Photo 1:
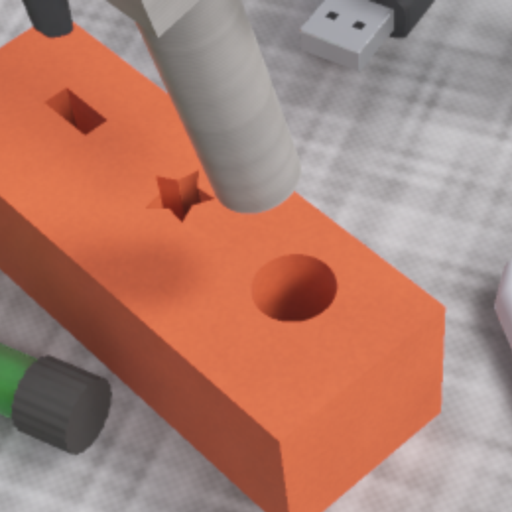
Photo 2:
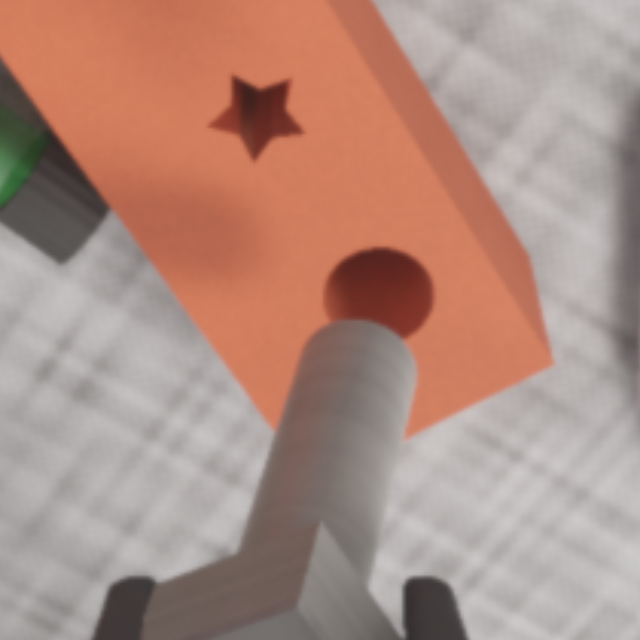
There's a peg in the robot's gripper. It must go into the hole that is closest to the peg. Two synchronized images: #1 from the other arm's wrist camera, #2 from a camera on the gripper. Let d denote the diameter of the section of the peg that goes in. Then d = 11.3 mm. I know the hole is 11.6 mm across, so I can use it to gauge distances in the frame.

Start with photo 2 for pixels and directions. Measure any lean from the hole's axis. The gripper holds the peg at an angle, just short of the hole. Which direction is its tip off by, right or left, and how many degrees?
Right, 11 degrees

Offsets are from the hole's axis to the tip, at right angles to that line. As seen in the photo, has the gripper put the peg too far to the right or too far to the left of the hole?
It has put it too far to the left.

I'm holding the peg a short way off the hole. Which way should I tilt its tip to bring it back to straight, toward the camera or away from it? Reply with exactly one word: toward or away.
away

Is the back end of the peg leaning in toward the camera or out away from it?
away

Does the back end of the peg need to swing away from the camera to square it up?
No

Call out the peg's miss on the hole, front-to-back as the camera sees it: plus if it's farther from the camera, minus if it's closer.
-3.0 mm

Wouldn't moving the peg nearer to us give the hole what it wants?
No

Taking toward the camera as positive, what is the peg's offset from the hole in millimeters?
3.0 mm
